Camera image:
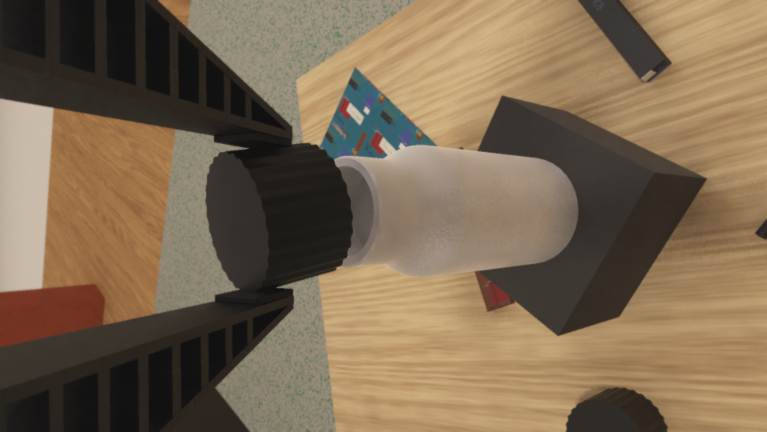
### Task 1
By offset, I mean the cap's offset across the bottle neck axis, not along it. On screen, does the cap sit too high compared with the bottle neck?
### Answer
Yes
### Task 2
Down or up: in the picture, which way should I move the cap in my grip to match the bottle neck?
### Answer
down
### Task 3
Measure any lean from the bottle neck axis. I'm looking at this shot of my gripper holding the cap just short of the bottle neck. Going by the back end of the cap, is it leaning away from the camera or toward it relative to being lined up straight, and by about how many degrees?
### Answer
Away from the camera, 4°
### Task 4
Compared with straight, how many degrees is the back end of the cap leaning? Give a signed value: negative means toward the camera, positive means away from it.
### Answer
+4°
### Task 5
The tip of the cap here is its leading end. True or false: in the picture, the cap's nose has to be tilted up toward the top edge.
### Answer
False
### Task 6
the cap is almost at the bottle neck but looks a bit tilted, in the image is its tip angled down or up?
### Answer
its tip is angled up.
